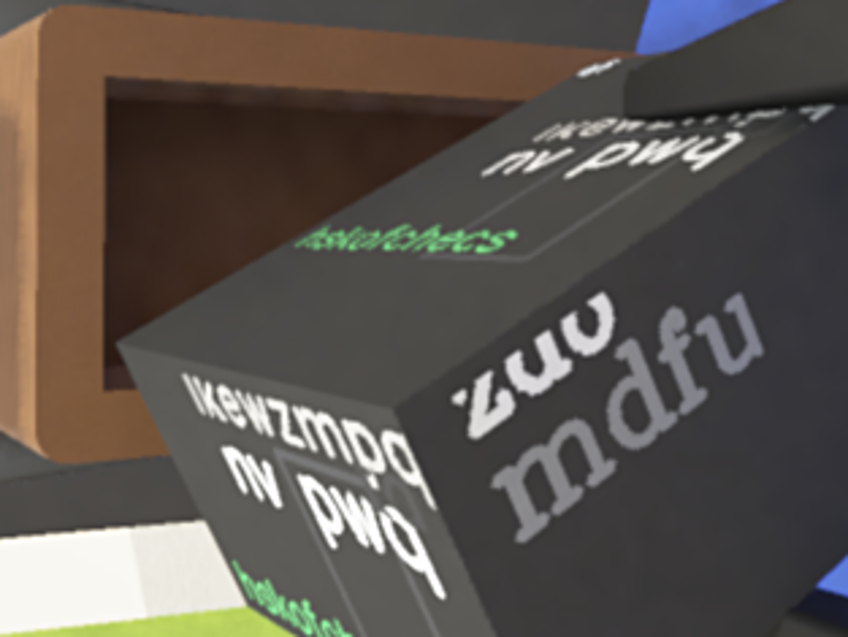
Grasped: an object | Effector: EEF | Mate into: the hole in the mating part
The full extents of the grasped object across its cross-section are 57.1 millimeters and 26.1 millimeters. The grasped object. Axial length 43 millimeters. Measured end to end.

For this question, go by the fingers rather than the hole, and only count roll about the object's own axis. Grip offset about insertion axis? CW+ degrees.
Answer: -27°

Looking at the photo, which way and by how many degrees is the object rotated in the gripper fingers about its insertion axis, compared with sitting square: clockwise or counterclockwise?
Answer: counterclockwise, 27°

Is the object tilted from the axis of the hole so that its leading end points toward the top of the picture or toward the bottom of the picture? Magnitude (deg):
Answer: 0°

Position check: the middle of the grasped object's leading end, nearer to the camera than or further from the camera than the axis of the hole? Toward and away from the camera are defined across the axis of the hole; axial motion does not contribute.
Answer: further

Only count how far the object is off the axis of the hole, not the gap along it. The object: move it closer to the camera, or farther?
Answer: Closer

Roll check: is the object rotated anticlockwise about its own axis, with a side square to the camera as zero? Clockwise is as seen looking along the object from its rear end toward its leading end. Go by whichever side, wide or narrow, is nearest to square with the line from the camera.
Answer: yes

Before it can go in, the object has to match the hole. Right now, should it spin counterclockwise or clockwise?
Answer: clockwise

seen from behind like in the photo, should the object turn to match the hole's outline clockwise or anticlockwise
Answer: clockwise

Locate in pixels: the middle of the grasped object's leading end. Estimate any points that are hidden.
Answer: [432, 313]

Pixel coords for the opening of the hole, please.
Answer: [391, 233]

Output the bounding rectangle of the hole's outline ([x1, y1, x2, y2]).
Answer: [102, 75, 622, 391]

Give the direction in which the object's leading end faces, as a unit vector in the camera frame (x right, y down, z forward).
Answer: [-0.45, 0.02, 0.89]

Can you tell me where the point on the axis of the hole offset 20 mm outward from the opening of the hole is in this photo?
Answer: [520, 234]

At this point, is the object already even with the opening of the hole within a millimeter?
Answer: no

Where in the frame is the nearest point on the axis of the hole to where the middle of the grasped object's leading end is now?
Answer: [415, 233]

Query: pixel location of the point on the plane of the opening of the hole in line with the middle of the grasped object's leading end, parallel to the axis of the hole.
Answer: [407, 310]

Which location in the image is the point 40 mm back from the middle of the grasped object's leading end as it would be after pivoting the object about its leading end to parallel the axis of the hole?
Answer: [776, 353]

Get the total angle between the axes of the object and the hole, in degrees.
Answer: 0°
